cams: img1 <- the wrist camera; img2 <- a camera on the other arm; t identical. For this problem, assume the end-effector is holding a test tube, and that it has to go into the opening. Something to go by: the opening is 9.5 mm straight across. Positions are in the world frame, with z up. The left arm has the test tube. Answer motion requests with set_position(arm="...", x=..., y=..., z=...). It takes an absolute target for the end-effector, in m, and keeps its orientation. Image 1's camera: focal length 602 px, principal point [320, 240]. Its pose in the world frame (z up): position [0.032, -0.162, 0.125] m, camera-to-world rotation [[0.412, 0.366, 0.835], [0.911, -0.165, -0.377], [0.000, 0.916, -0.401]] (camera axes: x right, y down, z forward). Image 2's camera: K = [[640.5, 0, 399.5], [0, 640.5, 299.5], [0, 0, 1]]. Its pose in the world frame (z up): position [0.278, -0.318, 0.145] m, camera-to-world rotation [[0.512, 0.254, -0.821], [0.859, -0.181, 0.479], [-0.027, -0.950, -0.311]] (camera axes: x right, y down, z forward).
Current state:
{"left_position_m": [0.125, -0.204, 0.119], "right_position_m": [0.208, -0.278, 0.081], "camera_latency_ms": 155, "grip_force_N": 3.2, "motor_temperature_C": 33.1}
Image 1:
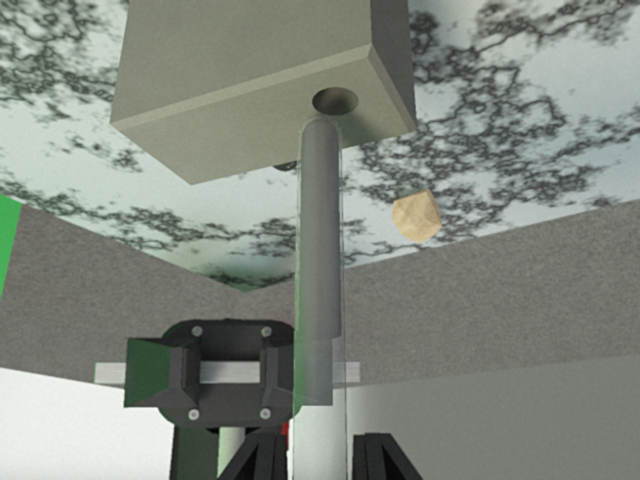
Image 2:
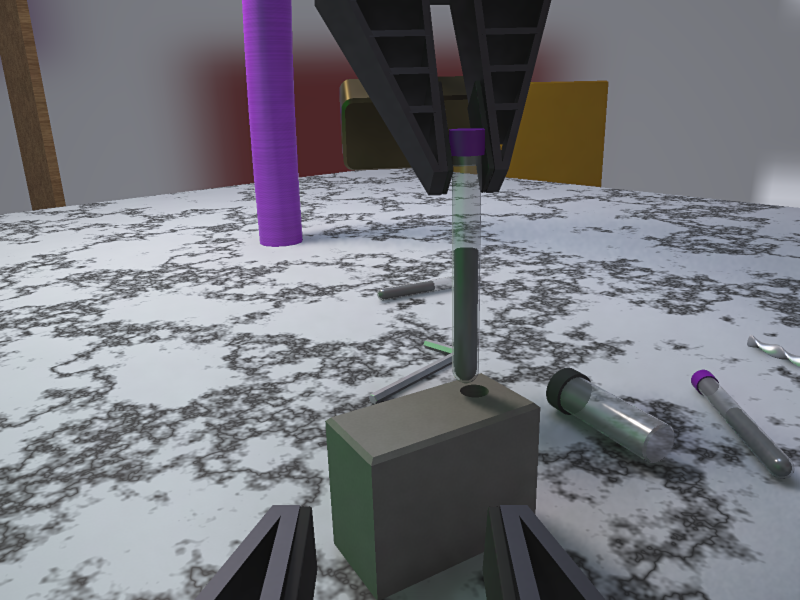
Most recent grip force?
3.2 N
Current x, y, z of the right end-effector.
[0.208, -0.278, 0.081]
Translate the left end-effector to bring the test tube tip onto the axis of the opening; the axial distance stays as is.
set_position(arm="left", x=0.126, y=-0.201, z=0.119)
